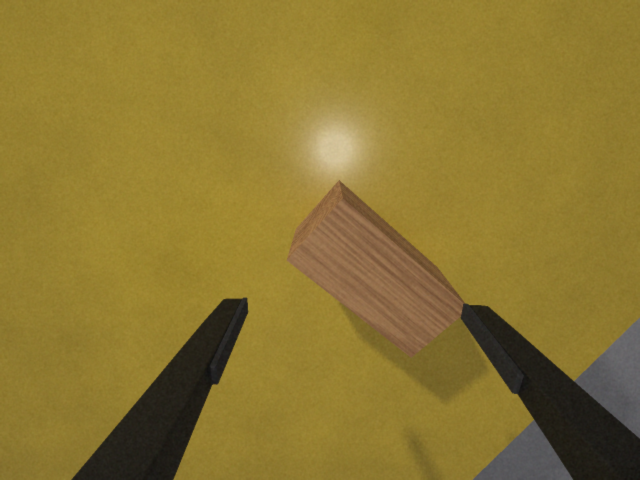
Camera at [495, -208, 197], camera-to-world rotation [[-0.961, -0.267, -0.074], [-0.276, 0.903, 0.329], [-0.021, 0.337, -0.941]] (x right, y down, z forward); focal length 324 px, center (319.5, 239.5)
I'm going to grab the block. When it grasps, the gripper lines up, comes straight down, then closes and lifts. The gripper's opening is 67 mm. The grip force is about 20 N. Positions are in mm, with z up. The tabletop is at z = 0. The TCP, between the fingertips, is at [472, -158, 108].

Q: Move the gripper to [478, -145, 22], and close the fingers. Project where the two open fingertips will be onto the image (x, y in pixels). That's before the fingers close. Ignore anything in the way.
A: [266, 243] and [383, 246]

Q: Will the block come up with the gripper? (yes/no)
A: no

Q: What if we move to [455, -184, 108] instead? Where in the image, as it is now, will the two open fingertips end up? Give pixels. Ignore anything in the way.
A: [320, 246] and [550, 251]

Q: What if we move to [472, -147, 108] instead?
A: [241, 332] and [447, 338]

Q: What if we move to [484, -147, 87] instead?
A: [224, 291] and [398, 295]

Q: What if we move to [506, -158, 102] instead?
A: [148, 268] and [354, 273]

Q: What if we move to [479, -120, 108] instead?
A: [204, 390] and [395, 396]

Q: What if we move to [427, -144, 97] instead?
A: [365, 351] and [547, 356]

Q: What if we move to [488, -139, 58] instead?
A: [229, 275] and [370, 279]

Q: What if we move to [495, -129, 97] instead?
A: [178, 340] and [359, 345]
